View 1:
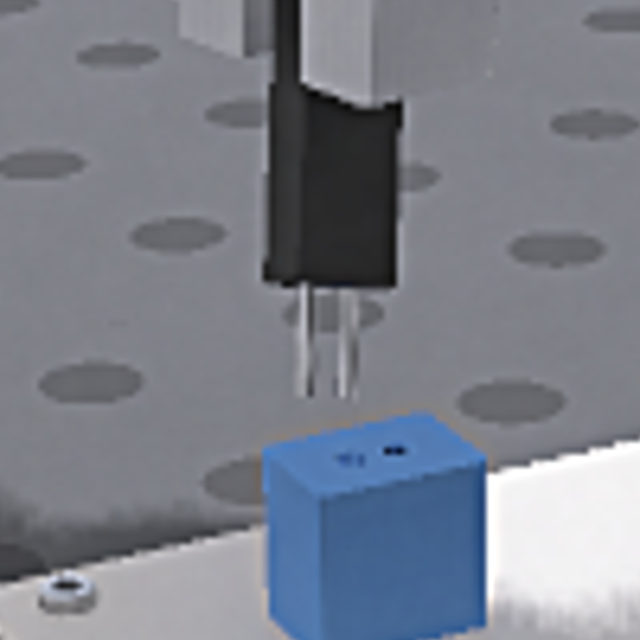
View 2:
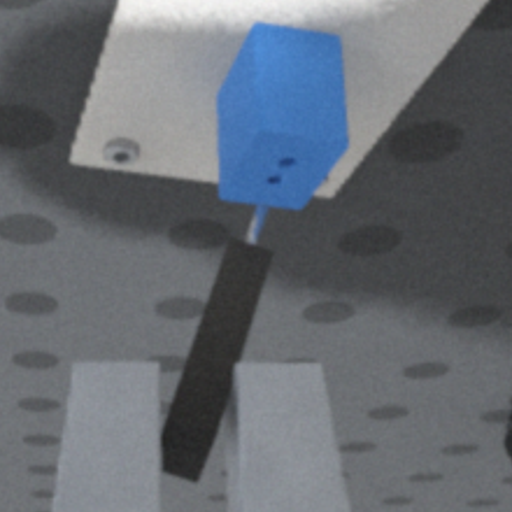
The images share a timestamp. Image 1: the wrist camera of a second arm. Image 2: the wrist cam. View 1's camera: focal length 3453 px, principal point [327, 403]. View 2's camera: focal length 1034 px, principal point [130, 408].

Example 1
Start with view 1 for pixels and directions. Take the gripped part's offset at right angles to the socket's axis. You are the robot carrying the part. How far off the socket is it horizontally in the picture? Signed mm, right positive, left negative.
-3.3 mm

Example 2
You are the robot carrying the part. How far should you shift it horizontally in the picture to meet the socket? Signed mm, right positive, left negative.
+3.3 mm

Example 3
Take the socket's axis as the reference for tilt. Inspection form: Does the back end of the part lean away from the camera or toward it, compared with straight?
The back end leans 24.3° away from the camera.

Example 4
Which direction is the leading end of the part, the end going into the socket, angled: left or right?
left

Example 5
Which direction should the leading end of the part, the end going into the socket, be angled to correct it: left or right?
right
